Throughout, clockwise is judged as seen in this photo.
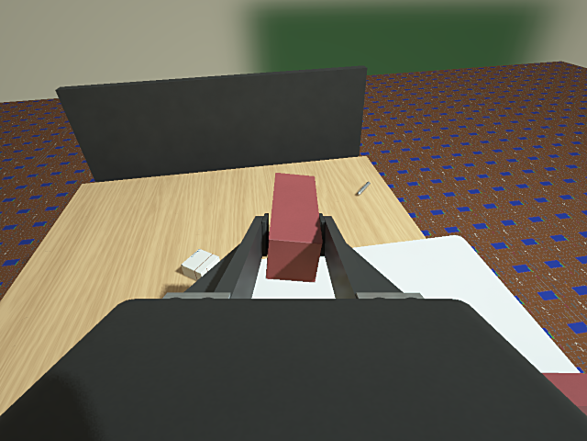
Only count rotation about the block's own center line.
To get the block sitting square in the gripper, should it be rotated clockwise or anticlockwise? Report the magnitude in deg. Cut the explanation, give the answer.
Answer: Anticlockwise, 6°
